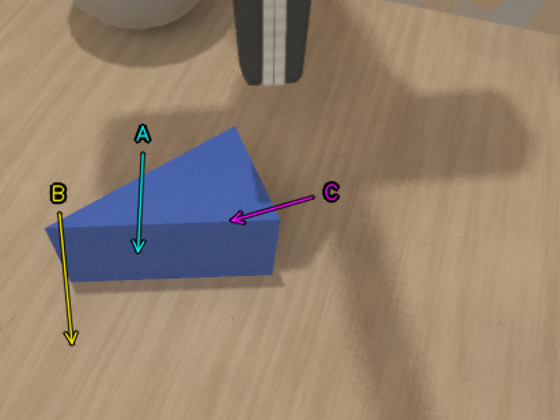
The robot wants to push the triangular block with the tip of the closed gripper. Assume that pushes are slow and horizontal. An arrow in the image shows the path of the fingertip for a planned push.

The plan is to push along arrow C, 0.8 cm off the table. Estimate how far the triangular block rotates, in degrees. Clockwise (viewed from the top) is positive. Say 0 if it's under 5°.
0
